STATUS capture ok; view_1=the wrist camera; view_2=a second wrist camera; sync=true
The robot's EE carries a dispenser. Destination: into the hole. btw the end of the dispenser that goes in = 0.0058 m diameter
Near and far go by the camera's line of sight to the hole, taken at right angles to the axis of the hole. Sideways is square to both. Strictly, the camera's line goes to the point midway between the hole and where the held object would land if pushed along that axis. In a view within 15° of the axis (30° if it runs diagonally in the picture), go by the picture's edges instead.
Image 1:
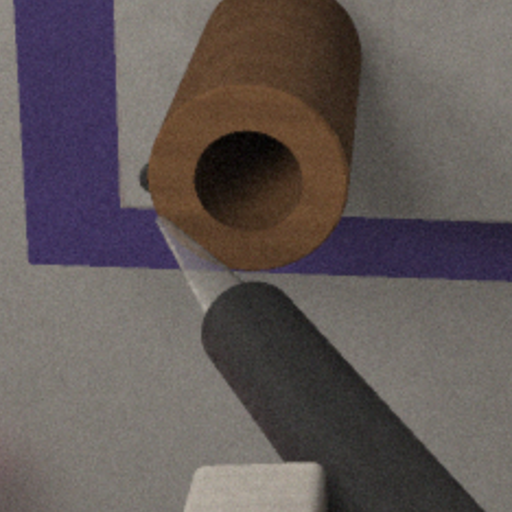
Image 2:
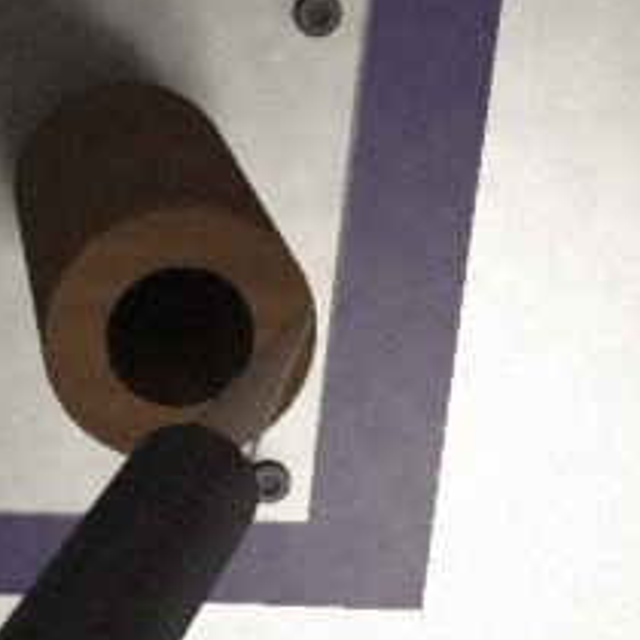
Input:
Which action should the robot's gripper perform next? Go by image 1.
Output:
Swing the dispenser's rear end 20° left and 11° to the far side, pivoting on its tip. Move the dispenser 7.7 mm right and 5.8 mm to the near side. Then push it straight in.
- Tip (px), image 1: (161, 220)
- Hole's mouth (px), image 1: (248, 181)
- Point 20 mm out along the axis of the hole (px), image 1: (228, 257)
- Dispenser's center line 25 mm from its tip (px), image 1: (227, 300)
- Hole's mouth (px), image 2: (179, 337)
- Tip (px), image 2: (304, 318)
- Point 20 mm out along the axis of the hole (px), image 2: (213, 427)
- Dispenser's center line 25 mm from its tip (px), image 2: (220, 444)
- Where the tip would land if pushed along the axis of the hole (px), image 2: (295, 302)
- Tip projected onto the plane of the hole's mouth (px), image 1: (167, 206)
